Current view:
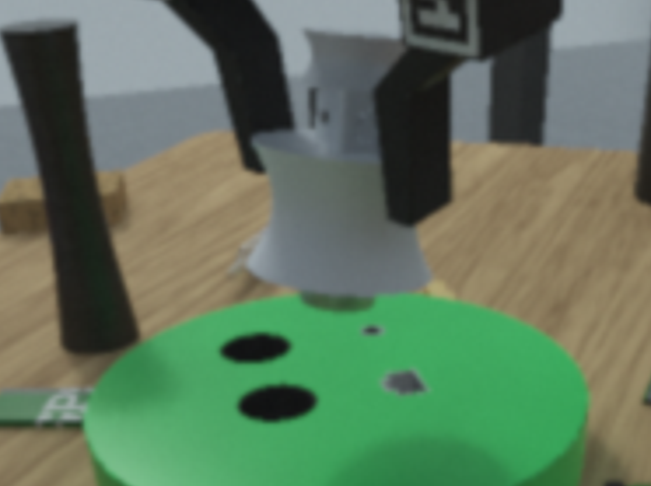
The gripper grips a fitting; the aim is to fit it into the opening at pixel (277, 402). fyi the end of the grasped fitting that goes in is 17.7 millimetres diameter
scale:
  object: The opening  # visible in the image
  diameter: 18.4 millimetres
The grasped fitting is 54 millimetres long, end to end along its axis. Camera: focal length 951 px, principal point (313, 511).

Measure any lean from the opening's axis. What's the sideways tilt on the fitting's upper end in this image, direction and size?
Right, 8°

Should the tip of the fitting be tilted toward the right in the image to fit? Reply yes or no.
yes

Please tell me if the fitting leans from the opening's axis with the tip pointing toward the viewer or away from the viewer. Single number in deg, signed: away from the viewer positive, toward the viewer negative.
-5

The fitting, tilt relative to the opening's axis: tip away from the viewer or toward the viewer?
Toward

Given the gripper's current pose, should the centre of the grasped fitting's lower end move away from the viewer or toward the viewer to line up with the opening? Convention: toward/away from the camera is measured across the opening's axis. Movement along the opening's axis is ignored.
Away

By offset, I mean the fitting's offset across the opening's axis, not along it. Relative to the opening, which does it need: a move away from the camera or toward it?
away

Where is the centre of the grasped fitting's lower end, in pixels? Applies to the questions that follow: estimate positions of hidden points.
(337, 301)

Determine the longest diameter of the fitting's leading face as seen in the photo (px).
74 px

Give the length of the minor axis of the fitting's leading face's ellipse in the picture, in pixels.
21 px

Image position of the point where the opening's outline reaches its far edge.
(277, 385)

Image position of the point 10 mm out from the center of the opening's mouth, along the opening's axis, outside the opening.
(274, 366)

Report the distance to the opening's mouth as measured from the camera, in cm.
23.8 cm

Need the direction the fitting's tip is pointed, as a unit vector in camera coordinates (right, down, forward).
[-0.07, 0.87, 0.49]

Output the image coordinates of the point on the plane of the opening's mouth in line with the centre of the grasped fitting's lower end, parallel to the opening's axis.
(342, 410)
